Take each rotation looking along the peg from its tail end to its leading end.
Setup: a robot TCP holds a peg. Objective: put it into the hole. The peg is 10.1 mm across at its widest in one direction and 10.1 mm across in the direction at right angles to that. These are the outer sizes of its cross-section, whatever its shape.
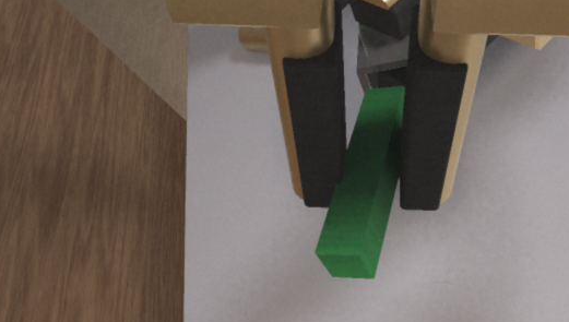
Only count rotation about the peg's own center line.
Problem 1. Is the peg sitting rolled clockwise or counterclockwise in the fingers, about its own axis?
Counterclockwise
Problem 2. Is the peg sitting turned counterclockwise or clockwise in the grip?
Counterclockwise
